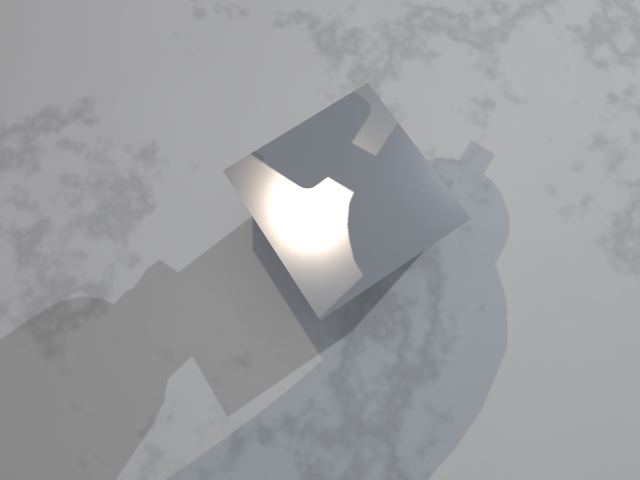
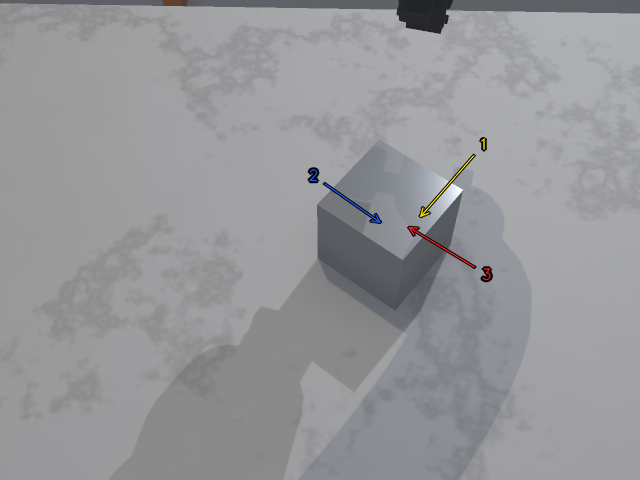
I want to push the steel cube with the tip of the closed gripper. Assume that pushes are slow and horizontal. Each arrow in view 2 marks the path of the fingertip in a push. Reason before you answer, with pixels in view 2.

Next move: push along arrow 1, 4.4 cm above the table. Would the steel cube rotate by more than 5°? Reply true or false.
Center of mass: (387, 225)
Path: (473, 155) to (420, 216)
Looking along the push, its line passes 1.6 cm left of the center of mass.
Pushing on the left turns it clockwise.
Answer: true
